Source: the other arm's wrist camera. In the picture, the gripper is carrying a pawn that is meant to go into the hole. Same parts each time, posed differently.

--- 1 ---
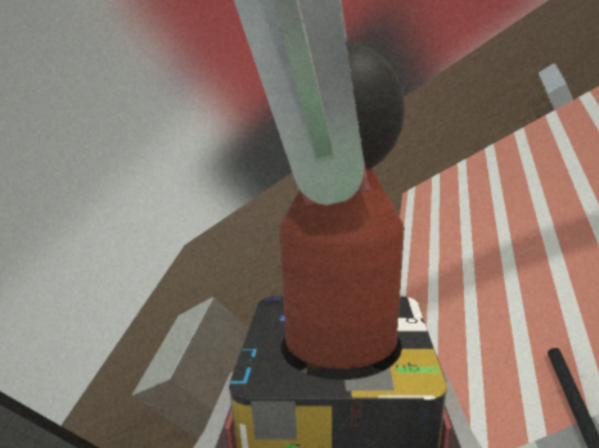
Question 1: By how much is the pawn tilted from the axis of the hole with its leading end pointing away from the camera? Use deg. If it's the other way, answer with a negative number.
0

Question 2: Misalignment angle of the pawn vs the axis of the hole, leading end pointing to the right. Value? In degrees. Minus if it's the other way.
0

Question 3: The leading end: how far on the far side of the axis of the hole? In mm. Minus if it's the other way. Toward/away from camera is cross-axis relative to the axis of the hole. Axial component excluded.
0.0

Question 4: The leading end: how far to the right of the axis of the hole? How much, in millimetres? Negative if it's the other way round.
0.0

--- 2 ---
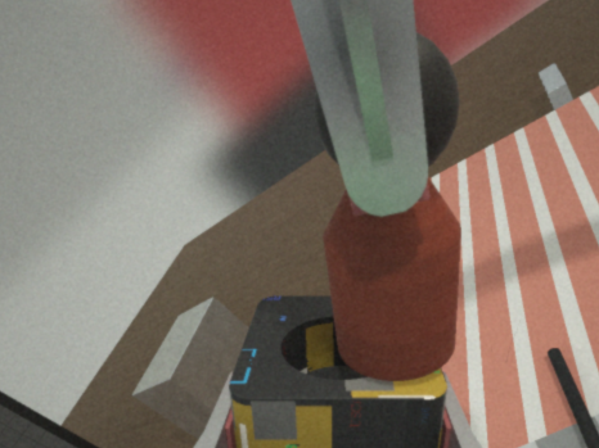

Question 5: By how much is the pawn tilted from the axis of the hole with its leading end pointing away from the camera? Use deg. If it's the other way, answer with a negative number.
9

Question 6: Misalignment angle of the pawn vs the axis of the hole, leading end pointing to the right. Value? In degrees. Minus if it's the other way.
5

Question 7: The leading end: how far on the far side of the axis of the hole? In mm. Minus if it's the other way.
-3.6

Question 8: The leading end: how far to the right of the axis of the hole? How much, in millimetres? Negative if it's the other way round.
12.6

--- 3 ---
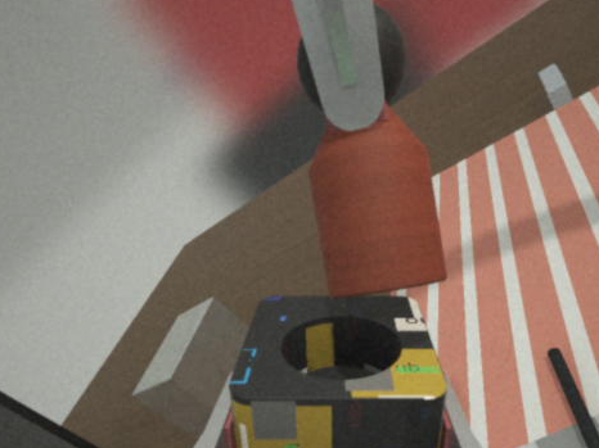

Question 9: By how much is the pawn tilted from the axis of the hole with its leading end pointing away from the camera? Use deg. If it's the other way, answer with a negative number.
-22

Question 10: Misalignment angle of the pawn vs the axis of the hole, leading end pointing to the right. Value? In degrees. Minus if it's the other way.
11

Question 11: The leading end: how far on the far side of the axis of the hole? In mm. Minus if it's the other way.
-0.6

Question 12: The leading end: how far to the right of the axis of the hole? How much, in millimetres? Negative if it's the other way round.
10.3

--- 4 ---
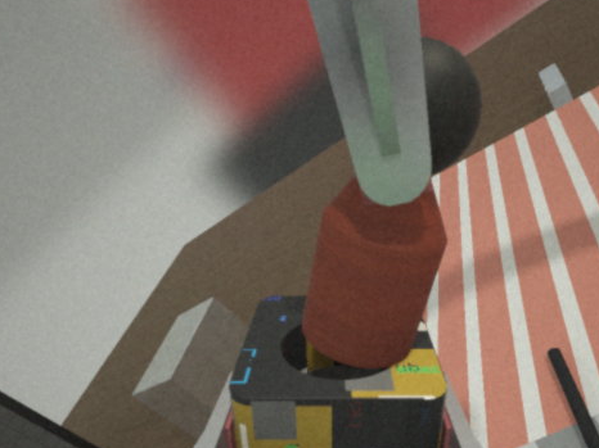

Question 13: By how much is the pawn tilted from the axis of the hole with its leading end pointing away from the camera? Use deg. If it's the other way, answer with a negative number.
4

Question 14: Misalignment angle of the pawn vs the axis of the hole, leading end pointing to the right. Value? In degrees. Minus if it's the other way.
-11

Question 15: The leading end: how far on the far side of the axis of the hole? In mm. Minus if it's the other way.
0.0

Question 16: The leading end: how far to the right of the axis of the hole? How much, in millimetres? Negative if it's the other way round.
3.6

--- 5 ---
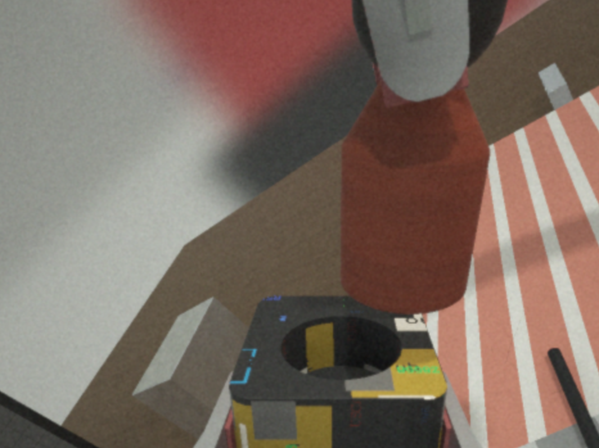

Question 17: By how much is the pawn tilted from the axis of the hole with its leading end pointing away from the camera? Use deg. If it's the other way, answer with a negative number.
6

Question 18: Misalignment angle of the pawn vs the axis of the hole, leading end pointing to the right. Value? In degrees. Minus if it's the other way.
-1

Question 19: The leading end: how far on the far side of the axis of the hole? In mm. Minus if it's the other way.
-3.9

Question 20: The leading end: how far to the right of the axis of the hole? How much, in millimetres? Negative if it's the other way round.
13.2

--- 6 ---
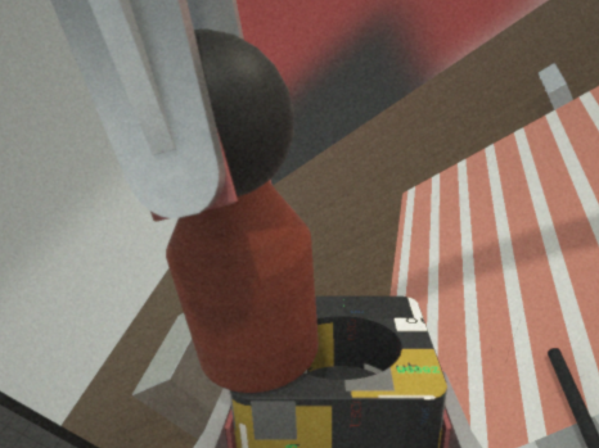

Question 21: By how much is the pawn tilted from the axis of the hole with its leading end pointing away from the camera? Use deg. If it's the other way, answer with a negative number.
14

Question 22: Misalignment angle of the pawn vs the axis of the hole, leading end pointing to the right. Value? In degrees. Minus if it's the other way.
2

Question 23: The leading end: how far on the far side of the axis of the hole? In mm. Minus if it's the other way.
-4.9

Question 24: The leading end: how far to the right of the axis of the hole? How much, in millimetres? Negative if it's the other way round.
-18.9

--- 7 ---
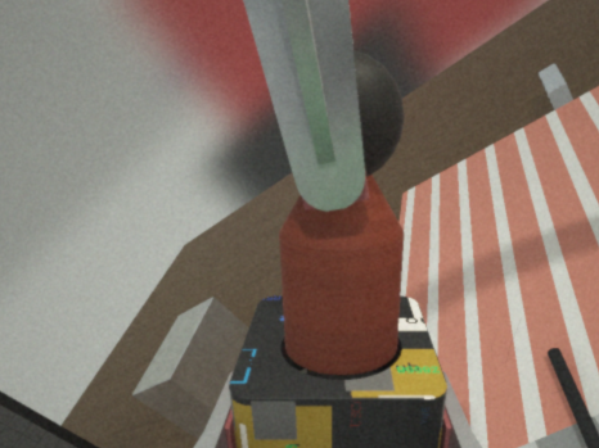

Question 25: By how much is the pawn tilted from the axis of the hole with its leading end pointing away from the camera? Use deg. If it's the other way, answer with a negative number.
-1

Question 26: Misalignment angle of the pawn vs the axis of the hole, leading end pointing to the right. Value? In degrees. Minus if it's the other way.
0

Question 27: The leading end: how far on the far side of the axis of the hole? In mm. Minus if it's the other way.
-1.0

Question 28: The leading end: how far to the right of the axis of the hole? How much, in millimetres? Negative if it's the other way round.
0.0

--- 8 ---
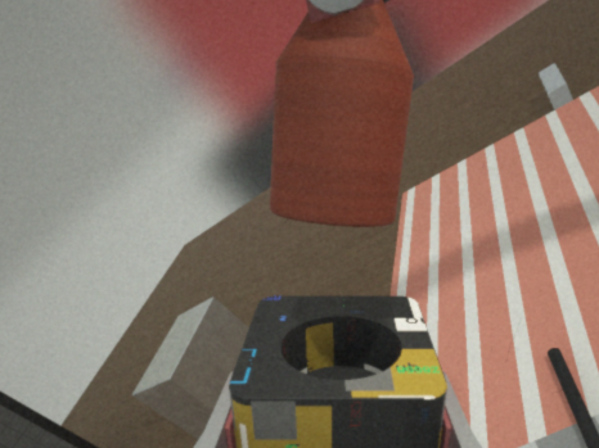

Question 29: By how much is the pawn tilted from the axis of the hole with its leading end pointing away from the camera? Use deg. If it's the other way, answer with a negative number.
-7

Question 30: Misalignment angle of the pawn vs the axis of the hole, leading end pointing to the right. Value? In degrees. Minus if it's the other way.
-5

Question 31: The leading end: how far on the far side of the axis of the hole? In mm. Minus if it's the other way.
0.8

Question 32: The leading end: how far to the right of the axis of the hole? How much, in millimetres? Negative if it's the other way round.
-2.0
